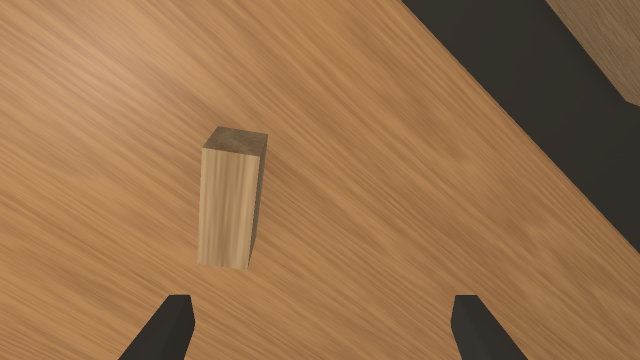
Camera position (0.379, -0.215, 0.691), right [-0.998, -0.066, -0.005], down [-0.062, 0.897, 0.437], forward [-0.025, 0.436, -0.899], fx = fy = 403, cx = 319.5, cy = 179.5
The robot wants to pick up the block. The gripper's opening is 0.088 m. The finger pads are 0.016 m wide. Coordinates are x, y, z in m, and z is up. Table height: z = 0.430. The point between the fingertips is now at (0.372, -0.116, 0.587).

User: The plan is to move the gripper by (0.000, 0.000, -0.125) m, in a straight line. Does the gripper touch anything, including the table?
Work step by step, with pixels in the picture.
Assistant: Path of the gripper's tip: (322, 309) to (322, 162)
Height above the table: 0.157 m to 0.033 m
After 0.119 m, a finger hits the block at (247, 157).
Answer: Yes
